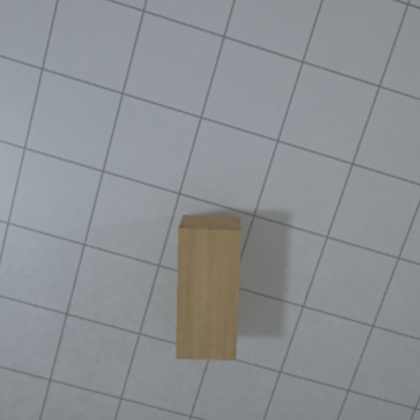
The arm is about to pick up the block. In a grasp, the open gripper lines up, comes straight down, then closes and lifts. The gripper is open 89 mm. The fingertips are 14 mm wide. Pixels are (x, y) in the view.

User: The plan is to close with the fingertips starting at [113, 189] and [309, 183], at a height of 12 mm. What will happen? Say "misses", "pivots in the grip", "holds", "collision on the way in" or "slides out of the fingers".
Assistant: misses
